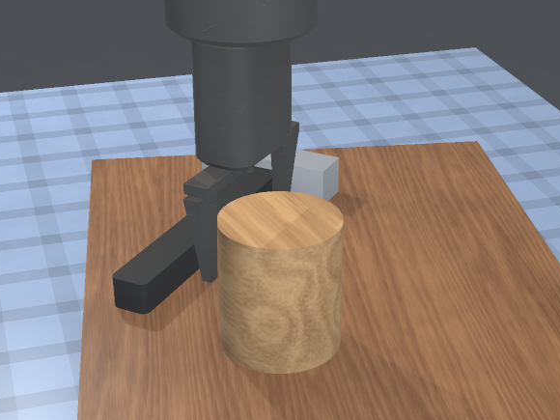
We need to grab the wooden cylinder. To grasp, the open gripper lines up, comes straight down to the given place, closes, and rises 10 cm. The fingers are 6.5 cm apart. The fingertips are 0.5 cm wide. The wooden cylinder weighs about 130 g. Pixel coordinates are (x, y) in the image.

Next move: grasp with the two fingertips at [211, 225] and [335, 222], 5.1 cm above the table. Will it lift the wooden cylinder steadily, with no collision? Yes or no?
No
